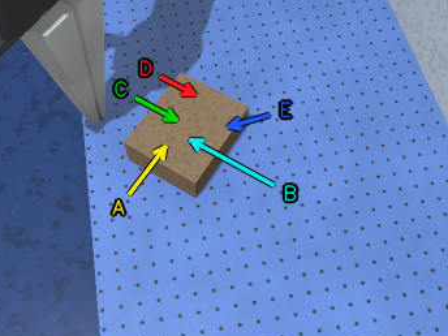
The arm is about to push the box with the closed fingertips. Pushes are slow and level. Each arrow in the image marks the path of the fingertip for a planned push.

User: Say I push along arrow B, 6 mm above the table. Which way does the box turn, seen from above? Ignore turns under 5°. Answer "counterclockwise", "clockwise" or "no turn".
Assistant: no turn
